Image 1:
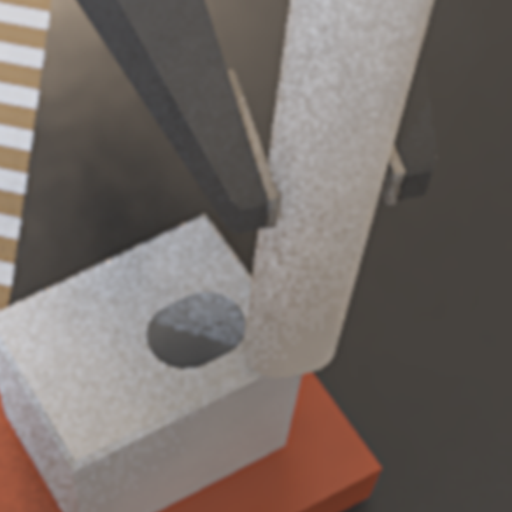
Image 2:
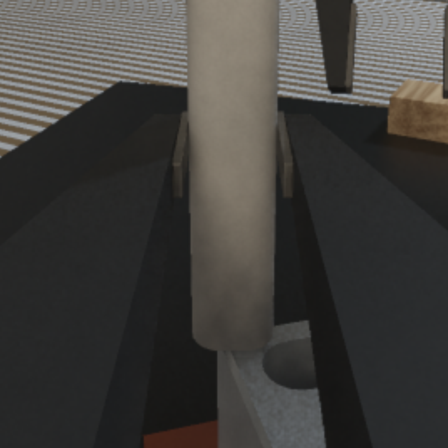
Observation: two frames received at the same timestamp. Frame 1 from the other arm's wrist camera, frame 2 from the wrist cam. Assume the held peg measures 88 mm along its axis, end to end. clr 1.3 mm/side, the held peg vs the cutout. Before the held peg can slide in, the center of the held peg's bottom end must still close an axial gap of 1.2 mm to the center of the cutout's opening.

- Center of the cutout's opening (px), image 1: [196, 329]
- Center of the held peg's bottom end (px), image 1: [289, 345]
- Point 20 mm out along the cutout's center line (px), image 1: [200, 267]
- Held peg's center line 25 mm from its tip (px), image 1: [305, 266]
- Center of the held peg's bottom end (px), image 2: [232, 331]
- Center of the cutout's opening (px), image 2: [309, 362]
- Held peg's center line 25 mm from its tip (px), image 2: [232, 232]
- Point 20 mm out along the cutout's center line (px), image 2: [312, 280]
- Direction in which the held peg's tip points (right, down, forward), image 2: [0.00, 0.95, 0.31]
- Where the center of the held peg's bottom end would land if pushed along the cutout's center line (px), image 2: [232, 336]
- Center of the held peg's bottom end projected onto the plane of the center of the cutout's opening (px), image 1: [288, 349]
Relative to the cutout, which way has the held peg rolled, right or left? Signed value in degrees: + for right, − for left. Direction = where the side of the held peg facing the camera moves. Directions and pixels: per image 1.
-15.9
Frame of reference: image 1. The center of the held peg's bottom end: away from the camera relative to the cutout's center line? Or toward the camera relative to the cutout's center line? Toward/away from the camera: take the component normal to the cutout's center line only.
Toward
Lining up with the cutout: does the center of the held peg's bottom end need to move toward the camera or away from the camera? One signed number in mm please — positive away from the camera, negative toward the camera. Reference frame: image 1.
1.9
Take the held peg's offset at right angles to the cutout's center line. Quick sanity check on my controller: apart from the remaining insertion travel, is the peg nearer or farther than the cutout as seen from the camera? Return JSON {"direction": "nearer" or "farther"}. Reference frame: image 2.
{"direction": "farther"}
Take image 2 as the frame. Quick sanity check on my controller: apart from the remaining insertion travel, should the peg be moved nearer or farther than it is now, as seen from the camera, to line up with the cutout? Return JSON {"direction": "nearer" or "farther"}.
{"direction": "nearer"}
